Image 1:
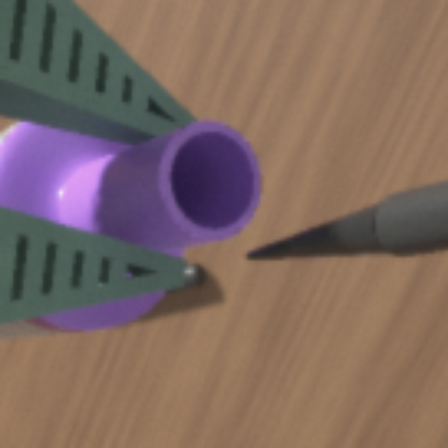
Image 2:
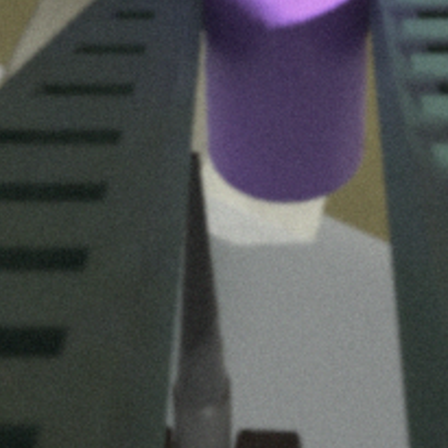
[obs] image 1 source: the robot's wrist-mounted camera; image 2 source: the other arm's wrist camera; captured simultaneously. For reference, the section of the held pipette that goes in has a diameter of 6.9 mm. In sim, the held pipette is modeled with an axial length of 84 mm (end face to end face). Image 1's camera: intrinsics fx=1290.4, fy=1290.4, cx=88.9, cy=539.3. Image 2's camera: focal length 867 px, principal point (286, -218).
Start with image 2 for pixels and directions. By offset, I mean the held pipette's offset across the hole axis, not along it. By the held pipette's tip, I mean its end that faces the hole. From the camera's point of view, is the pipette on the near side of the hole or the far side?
The far side.
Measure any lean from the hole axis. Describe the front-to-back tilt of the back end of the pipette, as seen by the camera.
Leaning toward the camera
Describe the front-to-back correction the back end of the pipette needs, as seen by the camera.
Leaning away from the camera
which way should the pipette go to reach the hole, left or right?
right
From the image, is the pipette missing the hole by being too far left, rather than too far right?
Yes
